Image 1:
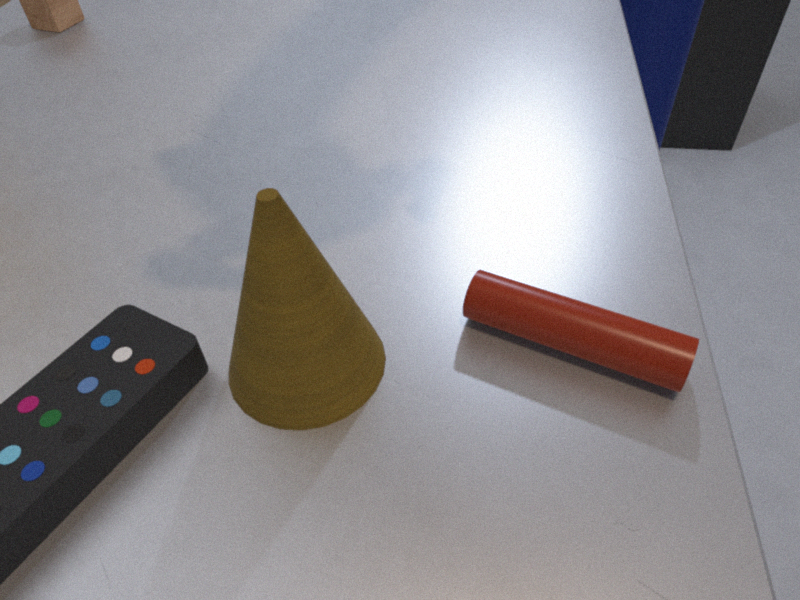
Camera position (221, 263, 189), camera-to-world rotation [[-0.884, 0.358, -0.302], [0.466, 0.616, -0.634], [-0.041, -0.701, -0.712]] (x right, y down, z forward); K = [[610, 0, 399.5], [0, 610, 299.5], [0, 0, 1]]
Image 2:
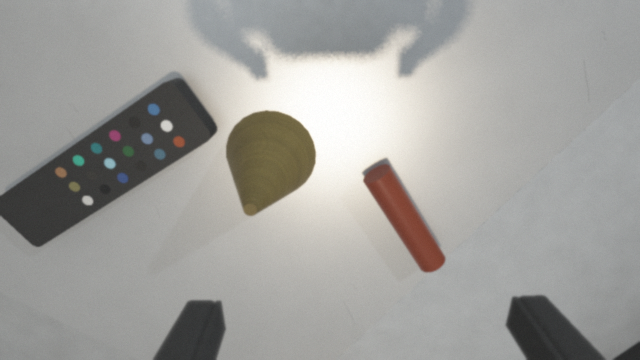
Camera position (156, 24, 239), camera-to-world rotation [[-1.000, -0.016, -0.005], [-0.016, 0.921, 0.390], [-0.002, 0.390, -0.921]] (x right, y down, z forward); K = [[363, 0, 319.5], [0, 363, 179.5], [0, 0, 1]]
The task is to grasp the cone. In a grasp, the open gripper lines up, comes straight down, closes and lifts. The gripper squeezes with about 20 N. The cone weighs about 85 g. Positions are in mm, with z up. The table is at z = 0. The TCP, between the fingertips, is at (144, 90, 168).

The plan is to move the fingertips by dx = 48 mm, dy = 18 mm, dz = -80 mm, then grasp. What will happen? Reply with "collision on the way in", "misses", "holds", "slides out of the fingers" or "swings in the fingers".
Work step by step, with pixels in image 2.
Open fingertips: (166, 218) and (316, 216)
Their height above the table: 87 mm
Way in: clear.
Between the pads: nothing. They close 6 mm short of it.
Answer: misses
